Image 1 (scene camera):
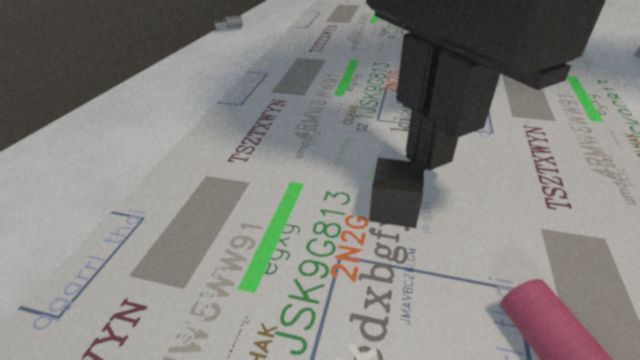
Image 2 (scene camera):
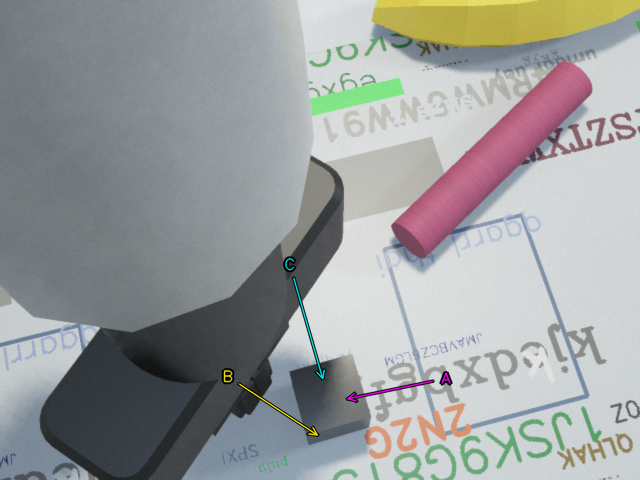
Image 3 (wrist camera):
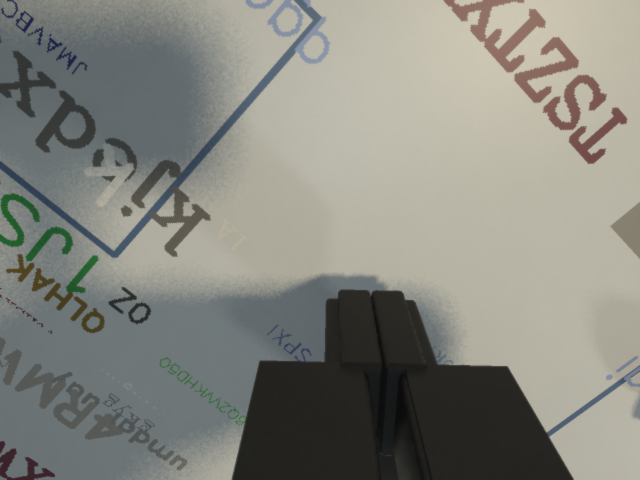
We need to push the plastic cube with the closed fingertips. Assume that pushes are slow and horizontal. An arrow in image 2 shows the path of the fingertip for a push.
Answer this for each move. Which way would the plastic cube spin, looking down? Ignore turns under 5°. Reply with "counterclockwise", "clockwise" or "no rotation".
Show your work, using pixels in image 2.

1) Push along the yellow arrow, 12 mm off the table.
Center of mass: [330, 400]
Path: [239, 383] to [317, 434]
Looking along the push, its line passes 12 mm right of the center of mass.
Pushing on the right turns it counterclockwise.
Answer: counterclockwise
